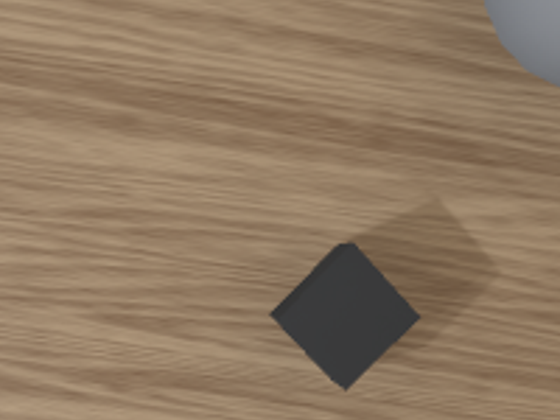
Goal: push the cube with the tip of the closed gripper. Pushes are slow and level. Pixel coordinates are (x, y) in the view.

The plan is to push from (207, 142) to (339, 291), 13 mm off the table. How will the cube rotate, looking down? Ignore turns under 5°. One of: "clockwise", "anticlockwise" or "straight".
clockwise
